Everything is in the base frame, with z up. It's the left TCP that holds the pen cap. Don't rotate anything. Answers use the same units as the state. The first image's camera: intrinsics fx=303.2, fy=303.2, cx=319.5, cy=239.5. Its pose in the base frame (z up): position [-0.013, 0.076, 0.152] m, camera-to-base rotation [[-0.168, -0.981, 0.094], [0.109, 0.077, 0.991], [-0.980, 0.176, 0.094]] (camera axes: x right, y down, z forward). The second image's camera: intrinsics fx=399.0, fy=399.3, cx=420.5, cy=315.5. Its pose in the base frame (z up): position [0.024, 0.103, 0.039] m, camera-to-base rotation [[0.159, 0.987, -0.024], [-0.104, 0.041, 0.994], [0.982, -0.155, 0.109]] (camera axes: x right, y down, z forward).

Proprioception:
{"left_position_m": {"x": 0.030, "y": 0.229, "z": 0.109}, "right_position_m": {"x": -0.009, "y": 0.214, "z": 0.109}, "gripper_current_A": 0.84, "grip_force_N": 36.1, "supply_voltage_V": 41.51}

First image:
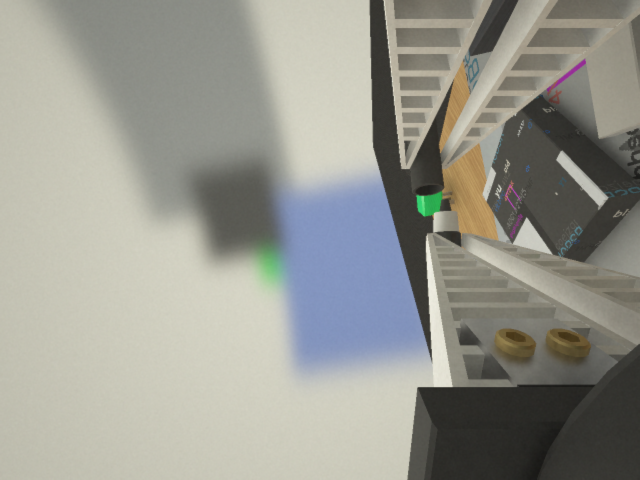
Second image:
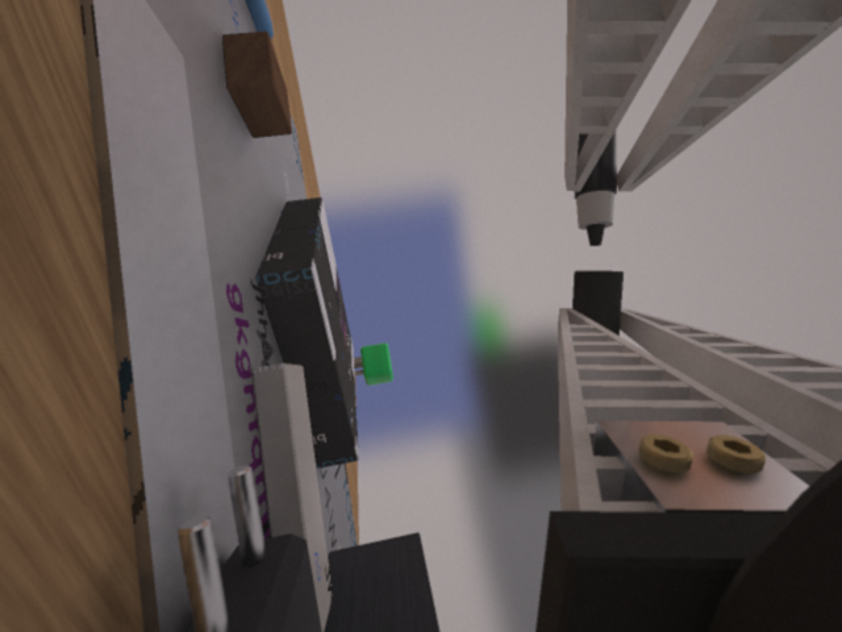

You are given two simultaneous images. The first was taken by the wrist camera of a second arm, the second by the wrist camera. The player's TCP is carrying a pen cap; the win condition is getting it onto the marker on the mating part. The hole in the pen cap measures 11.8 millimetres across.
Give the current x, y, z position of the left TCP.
{"x": 0.030, "y": 0.229, "z": 0.109}
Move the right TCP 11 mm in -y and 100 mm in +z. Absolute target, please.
{"x": -0.009, "y": 0.203, "z": 0.209}
